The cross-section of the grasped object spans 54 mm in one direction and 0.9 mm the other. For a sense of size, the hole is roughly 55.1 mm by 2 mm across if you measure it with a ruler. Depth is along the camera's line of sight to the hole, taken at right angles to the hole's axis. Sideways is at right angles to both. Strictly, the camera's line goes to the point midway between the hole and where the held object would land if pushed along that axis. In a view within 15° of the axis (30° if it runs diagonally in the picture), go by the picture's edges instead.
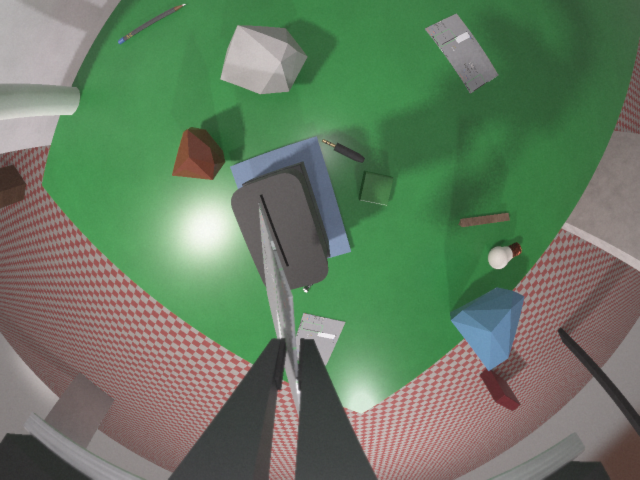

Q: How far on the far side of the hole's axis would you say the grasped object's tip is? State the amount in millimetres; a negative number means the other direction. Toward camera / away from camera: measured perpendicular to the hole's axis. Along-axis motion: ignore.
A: -2.3

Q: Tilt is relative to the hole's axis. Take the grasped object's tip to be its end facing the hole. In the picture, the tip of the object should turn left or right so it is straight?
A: right

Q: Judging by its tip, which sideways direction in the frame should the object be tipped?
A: Right

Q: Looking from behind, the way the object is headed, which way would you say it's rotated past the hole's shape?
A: Clockwise.

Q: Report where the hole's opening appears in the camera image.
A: (274, 231)

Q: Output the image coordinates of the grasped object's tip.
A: (263, 251)

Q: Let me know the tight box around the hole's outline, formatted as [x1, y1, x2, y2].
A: [259, 194, 289, 266]

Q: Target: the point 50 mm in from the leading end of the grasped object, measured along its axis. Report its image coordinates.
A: (276, 304)

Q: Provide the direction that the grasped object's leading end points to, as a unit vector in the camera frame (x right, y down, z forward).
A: [-0.29, -0.36, 0.89]

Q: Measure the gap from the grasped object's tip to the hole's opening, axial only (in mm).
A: 39.9 mm

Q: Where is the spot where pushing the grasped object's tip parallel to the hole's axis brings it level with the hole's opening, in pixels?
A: (274, 228)
